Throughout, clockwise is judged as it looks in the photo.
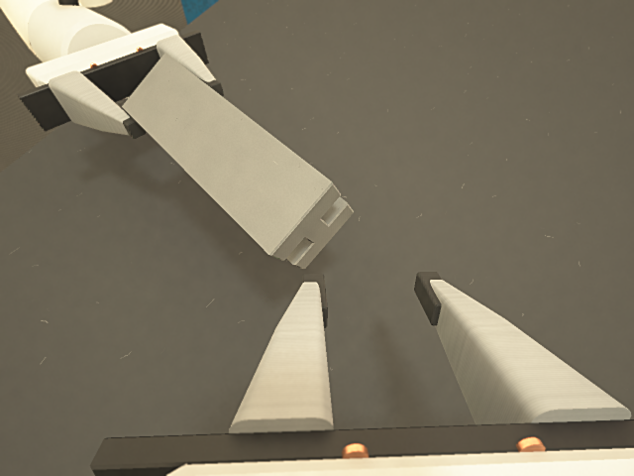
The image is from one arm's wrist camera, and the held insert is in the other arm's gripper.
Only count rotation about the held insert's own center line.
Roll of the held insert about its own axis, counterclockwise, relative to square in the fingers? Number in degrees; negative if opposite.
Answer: +30
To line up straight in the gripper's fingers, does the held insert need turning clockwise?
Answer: Yes
